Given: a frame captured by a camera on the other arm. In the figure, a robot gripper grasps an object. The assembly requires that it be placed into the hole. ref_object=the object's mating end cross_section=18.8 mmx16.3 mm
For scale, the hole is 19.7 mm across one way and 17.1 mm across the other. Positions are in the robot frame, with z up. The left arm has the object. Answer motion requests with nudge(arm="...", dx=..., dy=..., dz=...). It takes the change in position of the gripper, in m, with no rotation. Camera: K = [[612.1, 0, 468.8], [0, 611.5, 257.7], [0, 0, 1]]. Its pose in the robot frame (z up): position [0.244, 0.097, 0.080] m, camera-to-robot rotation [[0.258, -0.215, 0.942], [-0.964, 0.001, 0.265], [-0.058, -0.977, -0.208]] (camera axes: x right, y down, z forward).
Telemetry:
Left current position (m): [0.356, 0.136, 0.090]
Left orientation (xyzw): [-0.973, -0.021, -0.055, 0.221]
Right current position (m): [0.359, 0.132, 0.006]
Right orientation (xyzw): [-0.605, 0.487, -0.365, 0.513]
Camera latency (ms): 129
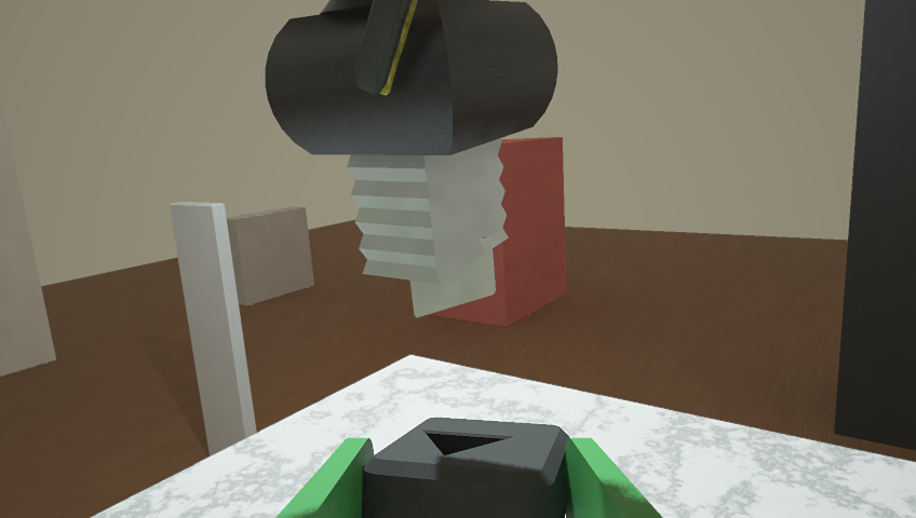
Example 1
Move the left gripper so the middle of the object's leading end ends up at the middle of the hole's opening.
nudge(arm="left", dx=-0.003, dy=-0.002, dz=-0.031)
